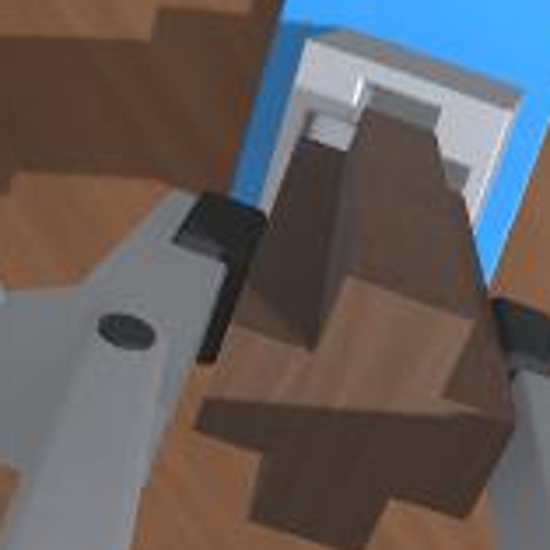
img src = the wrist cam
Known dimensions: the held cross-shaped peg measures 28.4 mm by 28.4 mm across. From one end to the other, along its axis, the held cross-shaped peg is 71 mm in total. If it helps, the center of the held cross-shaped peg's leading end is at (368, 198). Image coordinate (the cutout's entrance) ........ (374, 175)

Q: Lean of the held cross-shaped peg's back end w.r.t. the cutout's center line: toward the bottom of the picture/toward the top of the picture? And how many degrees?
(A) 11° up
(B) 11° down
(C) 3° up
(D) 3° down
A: D
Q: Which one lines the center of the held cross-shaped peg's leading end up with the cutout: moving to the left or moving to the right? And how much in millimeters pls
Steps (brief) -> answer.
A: Tip at (368, 198), cutout at (374, 175)
Gap along the axis ≈ 13.3 mm
Pushed straight in, it lands at (387, 180)
Its miss has a component of 13.4 px to the right
Scale that way ≈ 5.54 px/mm
Offset = 13.4 / 5.54 = 2.4 mm
=> Left, 2.4 mm
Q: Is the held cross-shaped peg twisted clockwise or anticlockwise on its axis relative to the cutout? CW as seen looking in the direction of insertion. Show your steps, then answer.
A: Across its tip, its midline runs from (286, 168) to (449, 228)
Matched to the cutout, that would run from (285, 173) to (451, 223)
So it's rolled about 4° clockwise
=> Clockwise
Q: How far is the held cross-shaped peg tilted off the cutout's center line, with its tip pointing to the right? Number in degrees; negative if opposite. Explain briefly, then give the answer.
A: Tip at (368, 198)
50 mm back along its center line: (360, 330)
If it were straight, that would be at (260, 301)
The difference has a component of 96.6 px to the right
At about 8.42 px/mm, that's 96.6 / 8.42 = 11.5 mm
Its back end leans asin(11.5 / 50) = 13° that way, so its tip points to the left
=> -13
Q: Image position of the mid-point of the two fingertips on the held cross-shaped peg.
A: (362, 302)
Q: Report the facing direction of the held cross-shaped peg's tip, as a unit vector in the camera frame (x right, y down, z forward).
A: [0.07, -0.36, 0.93]
